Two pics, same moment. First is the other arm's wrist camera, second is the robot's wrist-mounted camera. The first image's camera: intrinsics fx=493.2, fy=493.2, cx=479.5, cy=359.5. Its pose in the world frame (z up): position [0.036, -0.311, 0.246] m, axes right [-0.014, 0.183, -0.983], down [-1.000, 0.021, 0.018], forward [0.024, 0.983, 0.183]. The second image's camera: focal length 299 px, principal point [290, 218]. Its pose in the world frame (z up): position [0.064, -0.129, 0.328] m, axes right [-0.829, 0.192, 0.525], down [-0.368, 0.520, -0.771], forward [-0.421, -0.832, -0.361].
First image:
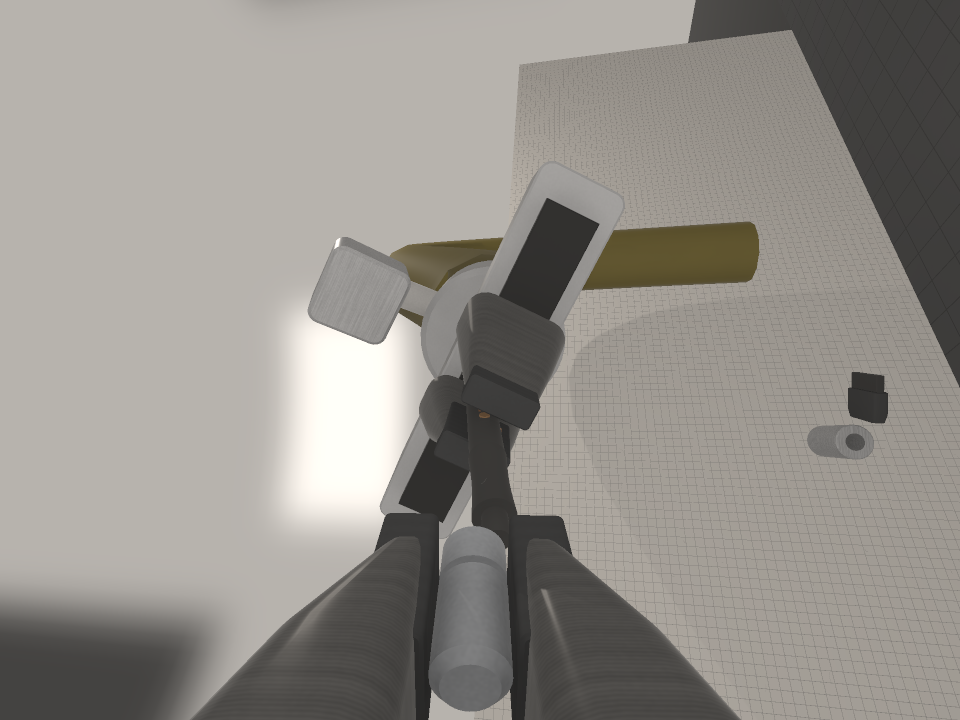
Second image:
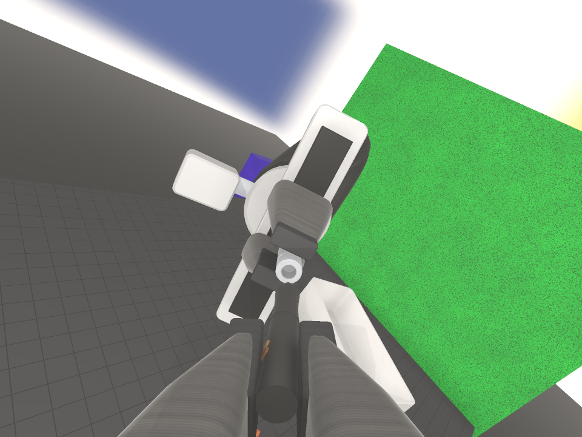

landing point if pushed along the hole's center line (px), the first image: [498, 560]
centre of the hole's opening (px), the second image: [288, 271]
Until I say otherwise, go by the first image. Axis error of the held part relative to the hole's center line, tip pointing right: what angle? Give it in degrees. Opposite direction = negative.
3
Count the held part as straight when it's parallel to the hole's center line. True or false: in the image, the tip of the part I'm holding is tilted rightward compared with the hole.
True
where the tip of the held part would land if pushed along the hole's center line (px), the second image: [288, 282]
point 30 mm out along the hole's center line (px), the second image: [287, 309]
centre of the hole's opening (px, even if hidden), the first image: [474, 551]
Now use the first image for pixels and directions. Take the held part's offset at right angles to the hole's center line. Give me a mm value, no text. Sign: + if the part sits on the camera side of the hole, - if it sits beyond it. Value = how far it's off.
-2
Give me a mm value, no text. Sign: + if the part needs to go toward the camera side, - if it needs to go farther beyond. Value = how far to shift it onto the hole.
2
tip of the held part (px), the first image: [497, 540]
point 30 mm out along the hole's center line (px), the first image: [476, 466]
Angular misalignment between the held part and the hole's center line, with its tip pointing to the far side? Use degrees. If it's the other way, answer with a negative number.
3
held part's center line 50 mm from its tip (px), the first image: [482, 419]
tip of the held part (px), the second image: [288, 288]
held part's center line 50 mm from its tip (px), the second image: [279, 368]
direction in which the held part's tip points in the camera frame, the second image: [0.03, -0.16, 0.99]
